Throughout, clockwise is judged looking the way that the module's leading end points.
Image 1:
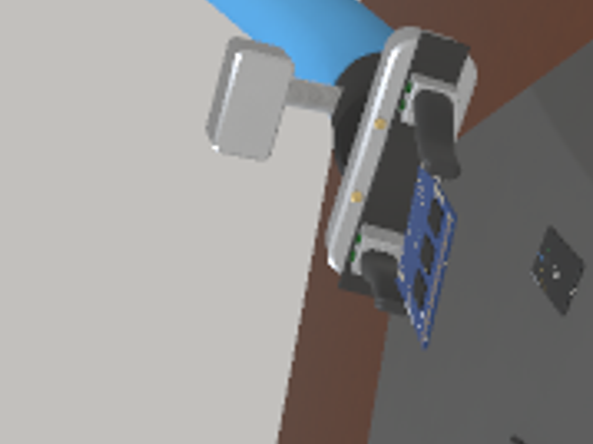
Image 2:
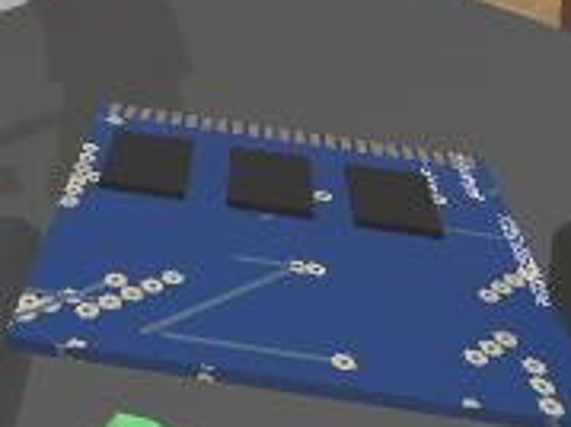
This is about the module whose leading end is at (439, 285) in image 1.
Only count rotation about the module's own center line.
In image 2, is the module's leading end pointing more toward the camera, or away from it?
Away
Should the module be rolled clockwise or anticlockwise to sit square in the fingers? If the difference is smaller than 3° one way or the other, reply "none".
Anticlockwise
